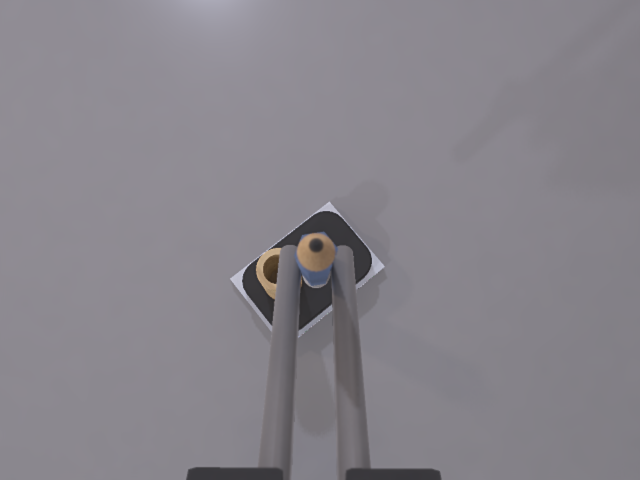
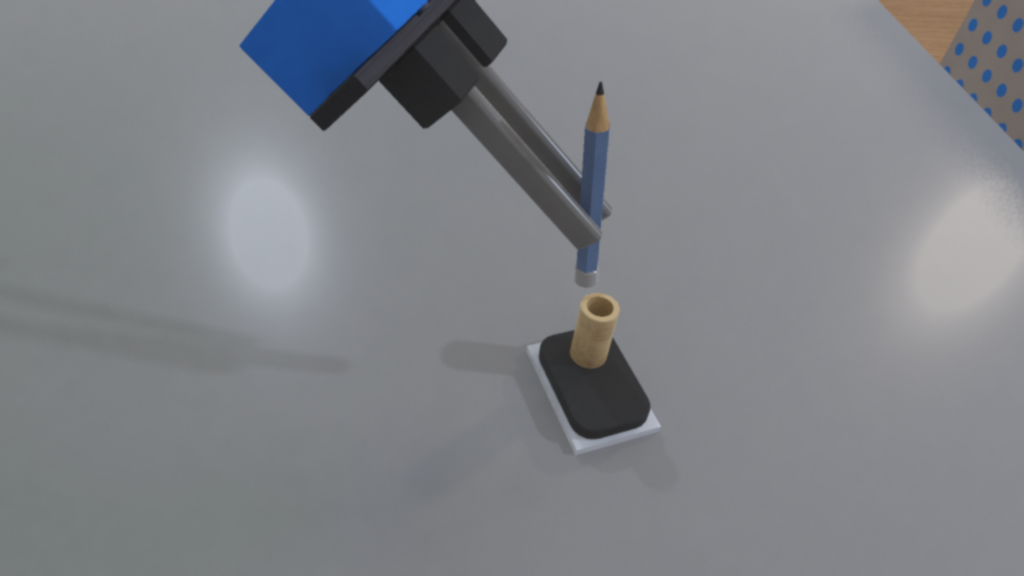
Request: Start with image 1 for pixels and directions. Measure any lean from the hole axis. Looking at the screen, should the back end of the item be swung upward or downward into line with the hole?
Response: upward
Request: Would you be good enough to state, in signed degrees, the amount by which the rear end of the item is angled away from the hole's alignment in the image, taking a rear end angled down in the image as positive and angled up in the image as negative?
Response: +6.0°
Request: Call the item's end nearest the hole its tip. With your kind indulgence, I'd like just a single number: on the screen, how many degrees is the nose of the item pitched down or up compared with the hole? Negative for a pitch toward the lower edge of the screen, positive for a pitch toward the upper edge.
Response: +6.0°
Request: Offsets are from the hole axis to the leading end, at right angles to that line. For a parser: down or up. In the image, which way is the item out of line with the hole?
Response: down
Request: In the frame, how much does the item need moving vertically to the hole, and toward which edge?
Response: 7 mm, toward the top edge
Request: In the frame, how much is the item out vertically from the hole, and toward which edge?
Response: 7 mm, toward the bottom edge
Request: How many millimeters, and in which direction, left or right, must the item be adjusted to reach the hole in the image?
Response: 15 mm, left
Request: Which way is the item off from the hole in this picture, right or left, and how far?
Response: Right, 15 mm
